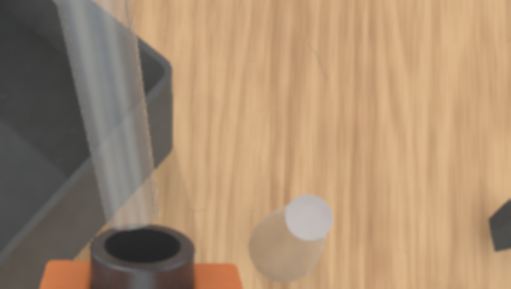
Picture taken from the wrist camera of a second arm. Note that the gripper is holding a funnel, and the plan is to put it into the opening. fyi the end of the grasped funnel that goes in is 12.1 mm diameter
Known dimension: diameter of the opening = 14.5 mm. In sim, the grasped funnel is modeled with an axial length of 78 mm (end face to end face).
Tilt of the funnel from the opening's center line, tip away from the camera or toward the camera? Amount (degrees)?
toward, 3°

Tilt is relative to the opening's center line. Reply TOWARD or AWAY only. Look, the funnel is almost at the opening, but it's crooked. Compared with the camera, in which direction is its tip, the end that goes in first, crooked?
TOWARD

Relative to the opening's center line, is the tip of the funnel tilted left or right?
right

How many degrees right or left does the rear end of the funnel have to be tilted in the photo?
10° right.
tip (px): (133, 218)
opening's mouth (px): (142, 245)
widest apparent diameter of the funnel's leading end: 53 px
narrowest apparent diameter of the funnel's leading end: 19 px
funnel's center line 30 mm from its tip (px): (103, 54)
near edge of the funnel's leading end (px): (132, 229)
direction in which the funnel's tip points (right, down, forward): [0.17, 0.92, 0.34]
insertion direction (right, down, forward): [-0.01, 0.92, 0.40]
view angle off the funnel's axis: 69°
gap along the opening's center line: 5.7 mm
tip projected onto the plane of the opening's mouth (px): (133, 247)
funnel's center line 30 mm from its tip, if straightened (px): (135, 53)
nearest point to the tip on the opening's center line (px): (142, 217)
